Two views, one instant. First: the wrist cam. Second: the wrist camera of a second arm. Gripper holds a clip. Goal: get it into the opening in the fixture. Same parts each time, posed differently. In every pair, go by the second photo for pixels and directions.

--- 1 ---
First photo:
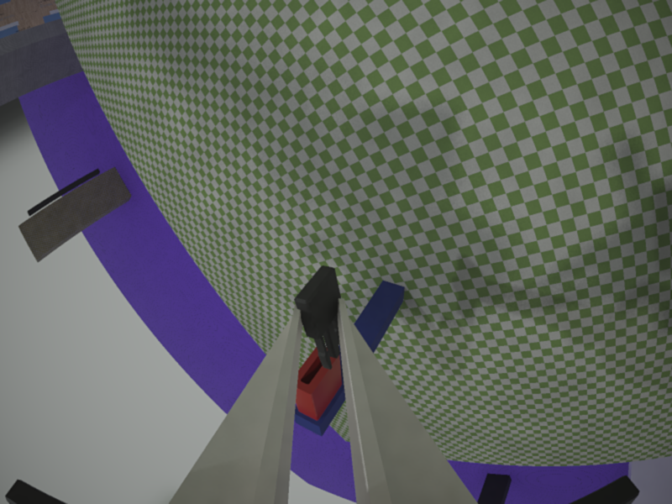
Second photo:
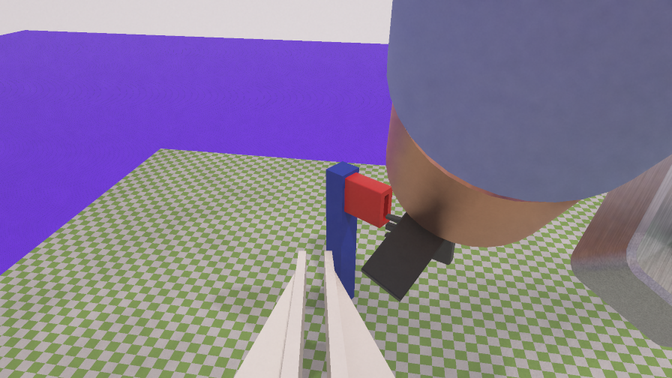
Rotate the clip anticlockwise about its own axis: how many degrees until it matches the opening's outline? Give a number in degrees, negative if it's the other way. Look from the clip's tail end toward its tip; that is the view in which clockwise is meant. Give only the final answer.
-3
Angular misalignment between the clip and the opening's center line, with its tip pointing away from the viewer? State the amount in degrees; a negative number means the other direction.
-6
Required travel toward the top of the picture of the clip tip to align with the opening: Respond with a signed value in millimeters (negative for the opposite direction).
10.4
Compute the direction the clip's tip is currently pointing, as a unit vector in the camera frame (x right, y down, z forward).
[-0.83, -0.28, 0.48]
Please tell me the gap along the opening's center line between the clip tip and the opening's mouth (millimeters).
6.3

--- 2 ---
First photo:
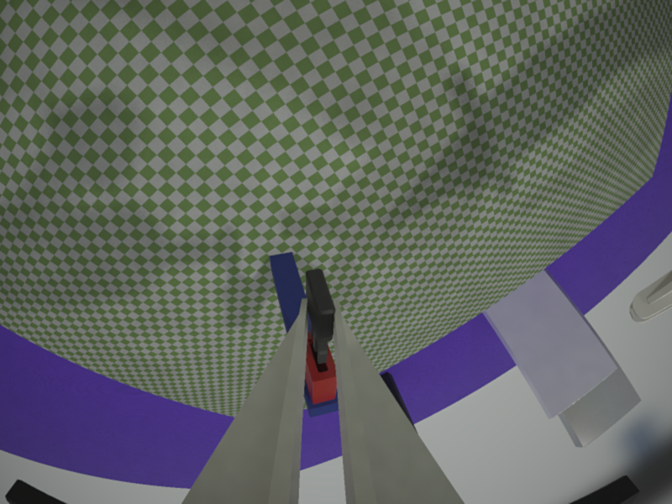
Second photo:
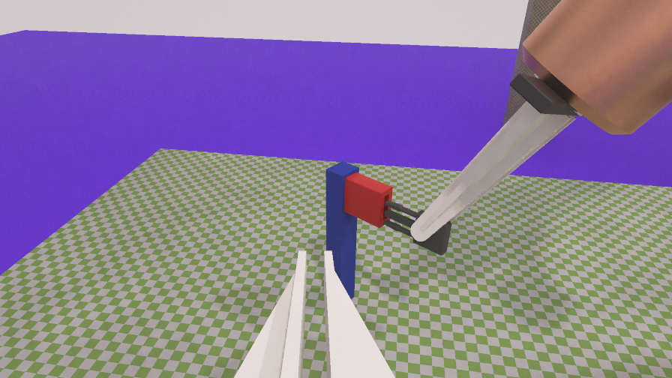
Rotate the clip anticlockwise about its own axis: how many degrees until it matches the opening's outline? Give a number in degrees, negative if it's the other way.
2
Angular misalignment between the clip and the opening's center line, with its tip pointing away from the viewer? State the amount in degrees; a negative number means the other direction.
0
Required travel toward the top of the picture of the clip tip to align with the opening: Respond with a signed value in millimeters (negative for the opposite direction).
2.8
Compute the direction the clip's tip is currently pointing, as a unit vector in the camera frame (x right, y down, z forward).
[-0.75, -0.33, 0.58]
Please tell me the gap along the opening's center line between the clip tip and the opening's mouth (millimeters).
0.9

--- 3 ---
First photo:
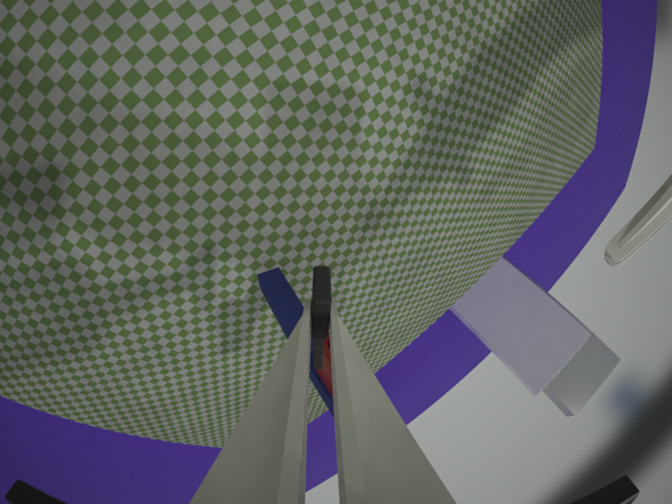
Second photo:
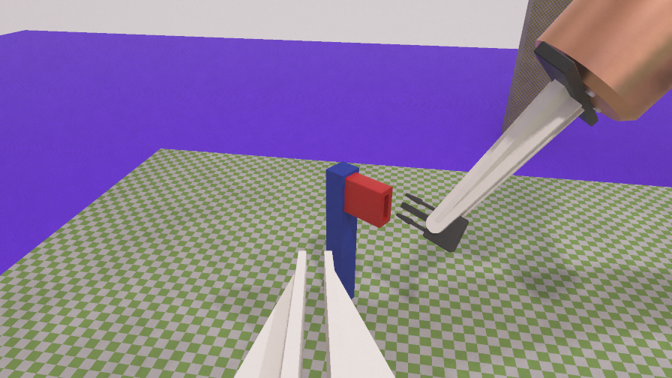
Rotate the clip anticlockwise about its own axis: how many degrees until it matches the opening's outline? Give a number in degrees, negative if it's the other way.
28
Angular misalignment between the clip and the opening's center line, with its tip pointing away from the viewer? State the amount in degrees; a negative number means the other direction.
2
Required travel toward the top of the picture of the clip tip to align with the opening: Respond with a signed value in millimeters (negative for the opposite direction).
-6.2
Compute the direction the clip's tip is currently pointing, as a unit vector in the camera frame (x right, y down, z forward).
[-0.69, -0.42, 0.59]
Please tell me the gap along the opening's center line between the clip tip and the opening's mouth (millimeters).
5.5
